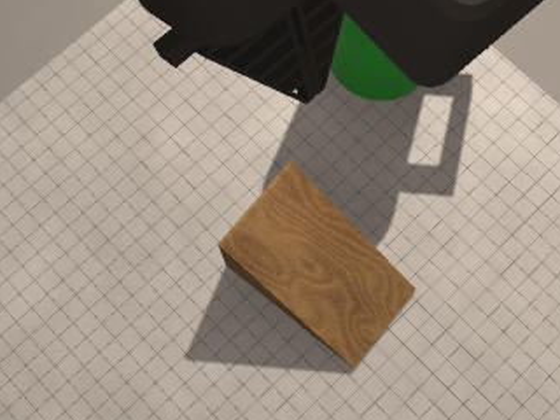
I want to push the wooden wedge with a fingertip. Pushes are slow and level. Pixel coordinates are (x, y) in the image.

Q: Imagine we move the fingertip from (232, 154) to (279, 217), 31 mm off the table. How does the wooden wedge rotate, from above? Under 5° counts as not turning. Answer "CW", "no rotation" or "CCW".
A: no rotation
